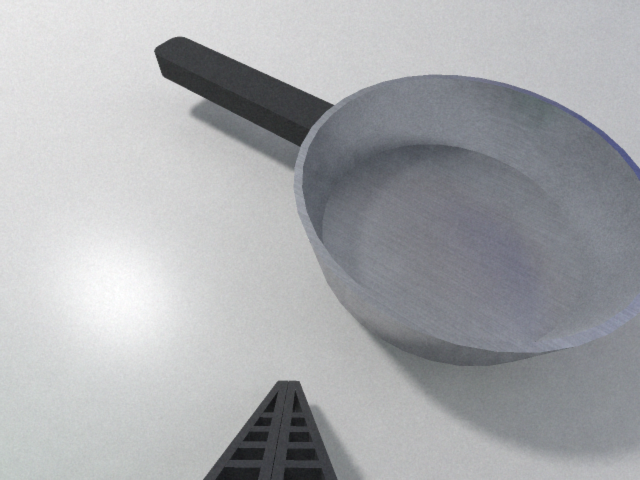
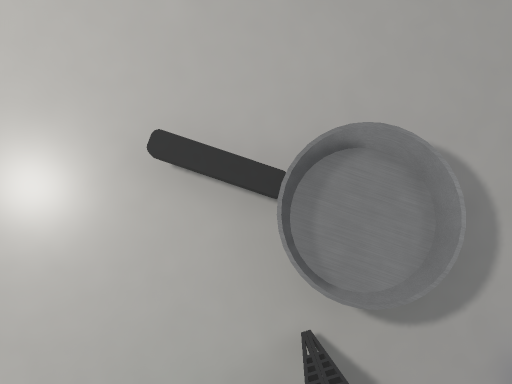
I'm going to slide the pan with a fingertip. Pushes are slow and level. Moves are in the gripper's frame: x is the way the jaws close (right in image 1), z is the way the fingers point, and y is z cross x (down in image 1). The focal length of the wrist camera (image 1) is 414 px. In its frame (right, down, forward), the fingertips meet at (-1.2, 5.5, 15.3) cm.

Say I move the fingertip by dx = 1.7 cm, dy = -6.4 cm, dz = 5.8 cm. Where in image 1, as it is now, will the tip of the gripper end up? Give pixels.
(331, 208)

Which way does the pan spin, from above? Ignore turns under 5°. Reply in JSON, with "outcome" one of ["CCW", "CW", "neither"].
{"outcome": "CW"}

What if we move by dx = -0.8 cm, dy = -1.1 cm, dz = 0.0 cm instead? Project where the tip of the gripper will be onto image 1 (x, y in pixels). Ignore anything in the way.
(266, 361)

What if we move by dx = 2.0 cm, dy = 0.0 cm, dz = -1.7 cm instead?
(345, 413)
